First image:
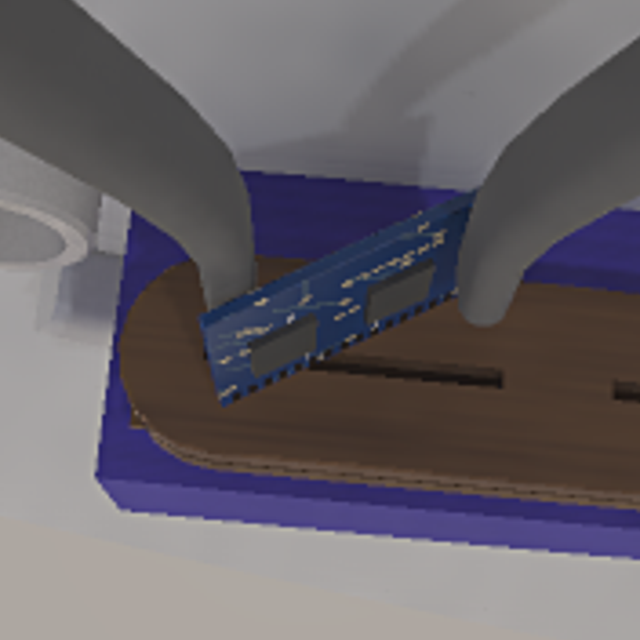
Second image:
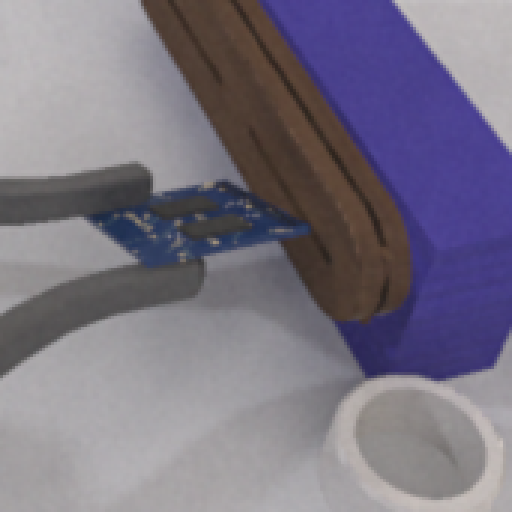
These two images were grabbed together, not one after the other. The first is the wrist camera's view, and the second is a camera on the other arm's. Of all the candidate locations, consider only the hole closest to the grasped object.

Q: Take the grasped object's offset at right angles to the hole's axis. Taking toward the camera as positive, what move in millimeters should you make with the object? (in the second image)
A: 2 mm
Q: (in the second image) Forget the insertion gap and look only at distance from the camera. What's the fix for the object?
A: Move it toward the camera.
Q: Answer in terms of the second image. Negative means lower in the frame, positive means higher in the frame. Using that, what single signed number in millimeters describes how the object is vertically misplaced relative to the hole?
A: -1 mm
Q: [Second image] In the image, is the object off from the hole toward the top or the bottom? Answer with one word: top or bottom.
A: bottom
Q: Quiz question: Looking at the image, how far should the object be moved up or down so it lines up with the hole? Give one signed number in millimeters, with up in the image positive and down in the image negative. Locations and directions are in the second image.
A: +1 mm
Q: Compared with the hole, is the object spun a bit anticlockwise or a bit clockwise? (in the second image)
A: anticlockwise
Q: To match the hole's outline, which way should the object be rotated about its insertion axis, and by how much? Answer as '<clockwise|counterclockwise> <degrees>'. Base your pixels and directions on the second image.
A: clockwise 32
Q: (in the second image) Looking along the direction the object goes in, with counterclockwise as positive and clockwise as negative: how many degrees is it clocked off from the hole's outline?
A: 32°
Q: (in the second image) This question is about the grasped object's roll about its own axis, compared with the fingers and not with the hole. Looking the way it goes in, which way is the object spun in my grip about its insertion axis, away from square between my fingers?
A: Counterclockwise
